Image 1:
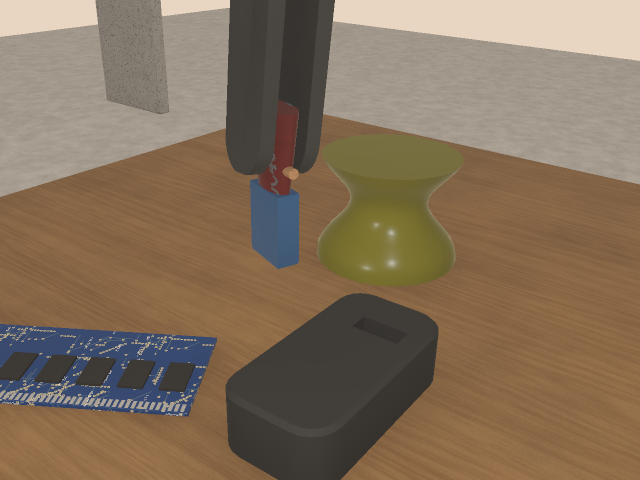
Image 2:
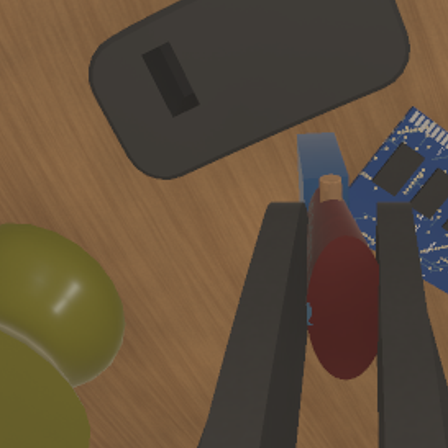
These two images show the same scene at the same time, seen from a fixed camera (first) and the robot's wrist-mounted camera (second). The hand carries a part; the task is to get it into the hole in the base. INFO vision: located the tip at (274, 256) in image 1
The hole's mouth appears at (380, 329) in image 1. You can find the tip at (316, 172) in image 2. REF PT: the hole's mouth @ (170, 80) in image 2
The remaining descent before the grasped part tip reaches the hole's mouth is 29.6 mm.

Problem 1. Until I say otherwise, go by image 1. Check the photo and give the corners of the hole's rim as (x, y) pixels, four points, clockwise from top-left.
(352, 326), (364, 316), (408, 333), (396, 343)
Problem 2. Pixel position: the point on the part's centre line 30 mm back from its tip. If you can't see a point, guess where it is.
(273, 162)
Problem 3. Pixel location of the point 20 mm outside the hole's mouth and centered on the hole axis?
(383, 276)
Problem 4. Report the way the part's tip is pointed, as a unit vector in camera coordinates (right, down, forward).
[-0.02, 0.90, 0.44]
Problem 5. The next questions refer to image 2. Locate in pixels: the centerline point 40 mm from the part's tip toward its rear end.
(340, 286)
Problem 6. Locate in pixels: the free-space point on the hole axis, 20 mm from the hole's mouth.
(154, 102)
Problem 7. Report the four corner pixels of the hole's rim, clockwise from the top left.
(141, 55), (168, 41), (200, 104), (173, 117)
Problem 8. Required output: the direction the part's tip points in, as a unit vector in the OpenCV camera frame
[-0.16, -0.42, 0.90]
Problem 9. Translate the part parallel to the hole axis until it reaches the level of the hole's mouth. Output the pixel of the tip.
(306, 126)
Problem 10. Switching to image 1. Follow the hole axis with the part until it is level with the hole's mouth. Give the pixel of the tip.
(275, 337)
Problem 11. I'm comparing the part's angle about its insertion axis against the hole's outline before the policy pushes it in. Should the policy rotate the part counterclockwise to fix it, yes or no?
Yes.
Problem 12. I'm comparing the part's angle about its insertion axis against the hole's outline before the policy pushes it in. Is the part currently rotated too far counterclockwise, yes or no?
No.
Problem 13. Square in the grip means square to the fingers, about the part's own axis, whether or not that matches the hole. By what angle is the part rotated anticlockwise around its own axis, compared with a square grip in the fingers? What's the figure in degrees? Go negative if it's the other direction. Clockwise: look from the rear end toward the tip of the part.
0
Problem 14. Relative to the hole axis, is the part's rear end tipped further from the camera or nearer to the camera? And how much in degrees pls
0°
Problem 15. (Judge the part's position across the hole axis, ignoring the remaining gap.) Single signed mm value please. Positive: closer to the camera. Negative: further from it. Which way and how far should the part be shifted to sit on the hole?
-6.7
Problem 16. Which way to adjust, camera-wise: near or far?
Far.
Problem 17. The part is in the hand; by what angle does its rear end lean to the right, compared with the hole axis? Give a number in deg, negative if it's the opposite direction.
0
